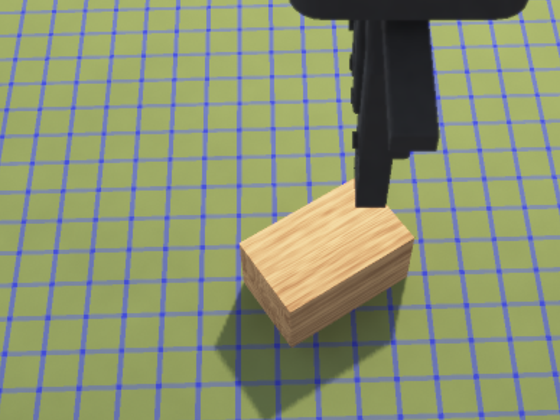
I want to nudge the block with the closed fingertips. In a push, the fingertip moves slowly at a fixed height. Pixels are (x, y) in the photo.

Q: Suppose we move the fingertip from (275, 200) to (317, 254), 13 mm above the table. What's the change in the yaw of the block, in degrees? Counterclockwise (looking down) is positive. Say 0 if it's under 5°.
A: 0

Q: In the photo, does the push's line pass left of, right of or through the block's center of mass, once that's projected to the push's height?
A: Through it

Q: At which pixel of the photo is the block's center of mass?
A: (326, 260)
